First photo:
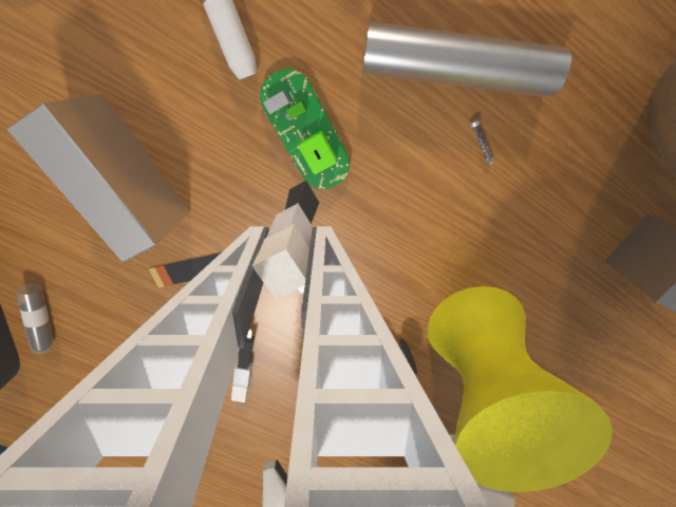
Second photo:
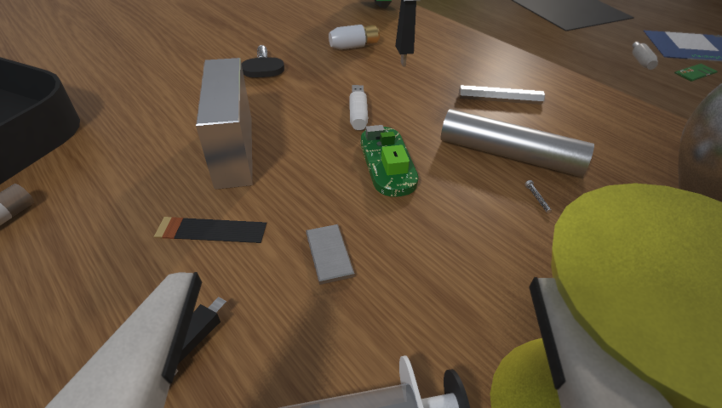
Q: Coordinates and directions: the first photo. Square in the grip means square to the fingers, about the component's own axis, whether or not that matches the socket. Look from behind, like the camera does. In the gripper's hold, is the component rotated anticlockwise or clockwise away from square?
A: It's rotated anticlockwise by 28 degrees.

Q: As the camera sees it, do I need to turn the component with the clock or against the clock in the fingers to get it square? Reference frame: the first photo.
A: with
